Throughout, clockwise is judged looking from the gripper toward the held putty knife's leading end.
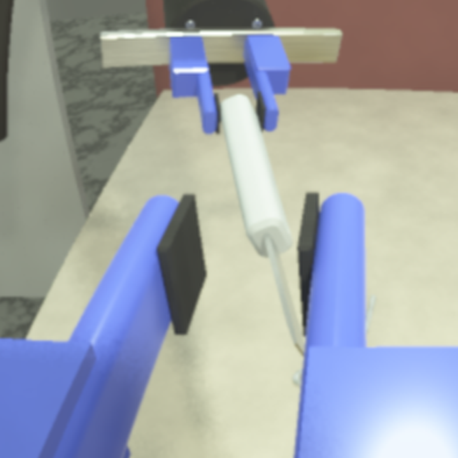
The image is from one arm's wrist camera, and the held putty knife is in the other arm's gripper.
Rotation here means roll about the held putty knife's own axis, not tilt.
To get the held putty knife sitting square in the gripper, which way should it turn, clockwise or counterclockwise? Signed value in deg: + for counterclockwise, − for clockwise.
26
